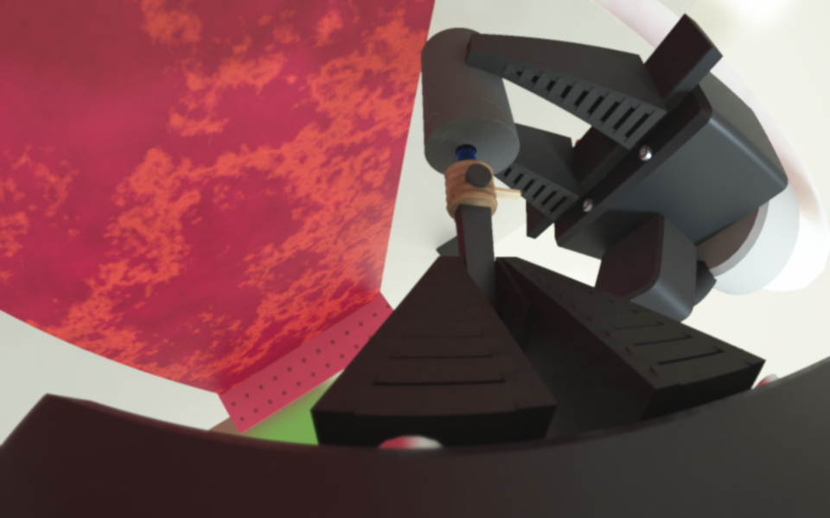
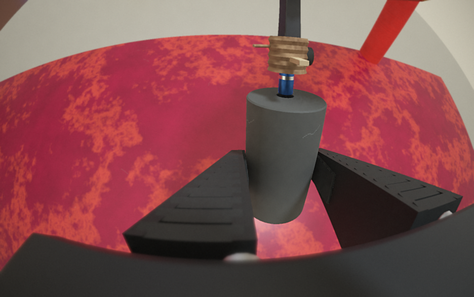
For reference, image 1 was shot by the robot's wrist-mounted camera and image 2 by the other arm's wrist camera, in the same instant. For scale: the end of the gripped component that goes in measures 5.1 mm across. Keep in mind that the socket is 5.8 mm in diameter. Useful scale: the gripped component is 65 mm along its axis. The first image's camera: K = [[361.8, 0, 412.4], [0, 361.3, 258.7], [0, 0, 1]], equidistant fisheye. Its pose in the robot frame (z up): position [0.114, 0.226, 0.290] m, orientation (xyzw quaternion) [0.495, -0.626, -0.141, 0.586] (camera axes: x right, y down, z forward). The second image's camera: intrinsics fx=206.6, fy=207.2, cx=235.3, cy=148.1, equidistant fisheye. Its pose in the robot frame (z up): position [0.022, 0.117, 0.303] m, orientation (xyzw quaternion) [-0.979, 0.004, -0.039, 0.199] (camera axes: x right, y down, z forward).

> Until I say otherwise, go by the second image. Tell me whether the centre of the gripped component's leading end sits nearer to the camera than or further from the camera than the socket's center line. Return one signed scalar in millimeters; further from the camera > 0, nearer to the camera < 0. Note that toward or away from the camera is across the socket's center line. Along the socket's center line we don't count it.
0.0
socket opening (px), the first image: [465, 151]
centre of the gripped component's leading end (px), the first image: [466, 153]
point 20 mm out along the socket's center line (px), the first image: [472, 210]
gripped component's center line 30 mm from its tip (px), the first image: [476, 248]
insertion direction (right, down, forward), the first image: [-0.01, -0.91, 0.41]
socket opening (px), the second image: [285, 95]
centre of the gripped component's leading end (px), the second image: [285, 93]
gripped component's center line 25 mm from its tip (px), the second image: [289, 19]
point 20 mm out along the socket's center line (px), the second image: [288, 37]
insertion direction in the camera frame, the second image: [0.01, 0.86, 0.51]
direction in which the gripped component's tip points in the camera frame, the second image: [0.01, 0.86, 0.51]
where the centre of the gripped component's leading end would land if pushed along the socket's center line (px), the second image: [285, 95]
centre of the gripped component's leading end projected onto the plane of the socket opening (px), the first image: [465, 151]
